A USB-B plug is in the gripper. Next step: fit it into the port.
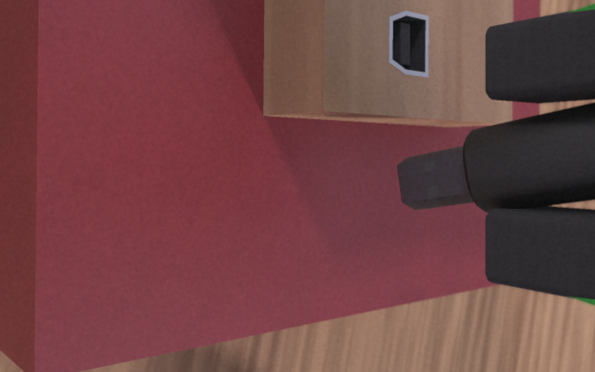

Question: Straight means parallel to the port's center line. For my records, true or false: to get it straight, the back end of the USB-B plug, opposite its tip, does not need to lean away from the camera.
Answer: True
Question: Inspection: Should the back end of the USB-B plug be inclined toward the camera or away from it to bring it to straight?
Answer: The back end should be inclined 8° toward the camera.
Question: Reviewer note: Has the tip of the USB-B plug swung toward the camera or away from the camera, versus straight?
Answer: The tip has swung 8° toward the camera.
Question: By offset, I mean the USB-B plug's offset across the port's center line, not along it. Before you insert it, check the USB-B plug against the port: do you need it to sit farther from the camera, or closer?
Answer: Farther
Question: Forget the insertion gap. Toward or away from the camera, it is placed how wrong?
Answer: Too much toward the camera
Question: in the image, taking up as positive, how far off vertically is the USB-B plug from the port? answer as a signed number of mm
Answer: -21.4 mm
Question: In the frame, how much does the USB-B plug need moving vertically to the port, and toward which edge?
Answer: 21.4 mm, toward the top edge
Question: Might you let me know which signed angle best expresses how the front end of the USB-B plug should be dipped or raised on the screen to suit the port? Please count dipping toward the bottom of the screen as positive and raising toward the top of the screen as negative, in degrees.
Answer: -10°
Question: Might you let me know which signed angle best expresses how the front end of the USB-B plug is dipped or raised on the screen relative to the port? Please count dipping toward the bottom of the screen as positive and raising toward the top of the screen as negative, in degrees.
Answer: +10°
